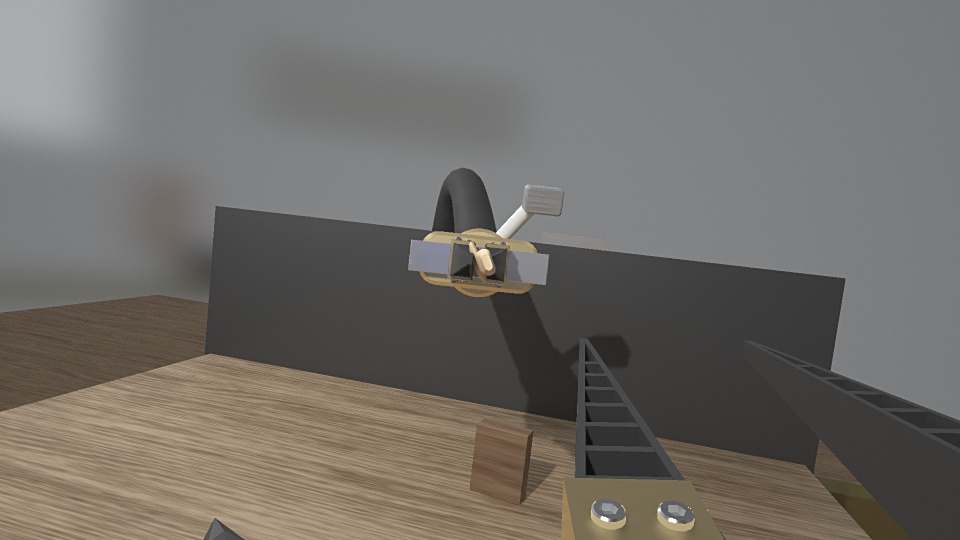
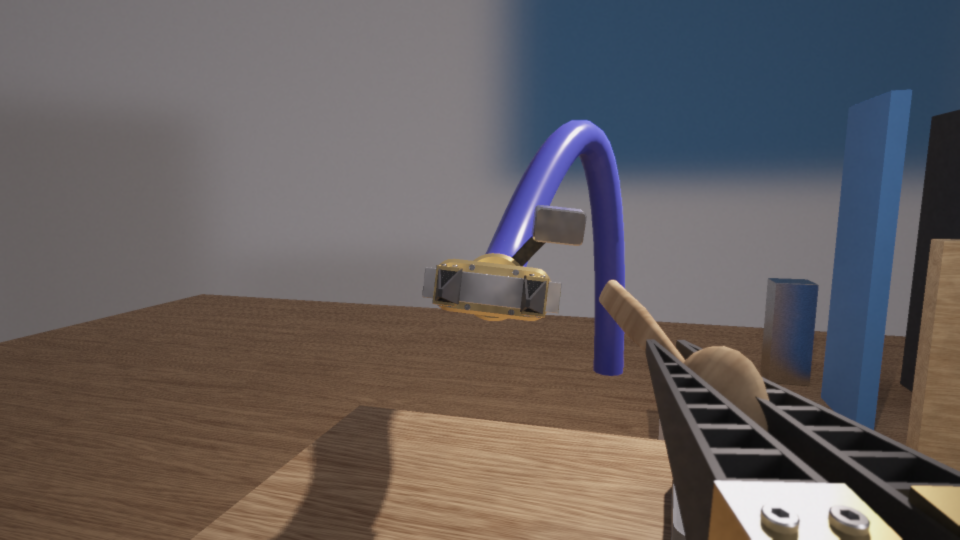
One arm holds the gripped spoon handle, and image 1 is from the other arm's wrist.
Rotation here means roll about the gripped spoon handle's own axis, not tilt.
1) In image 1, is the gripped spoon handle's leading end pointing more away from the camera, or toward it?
toward
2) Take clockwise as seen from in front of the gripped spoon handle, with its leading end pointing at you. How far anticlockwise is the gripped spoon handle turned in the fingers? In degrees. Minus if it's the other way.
26
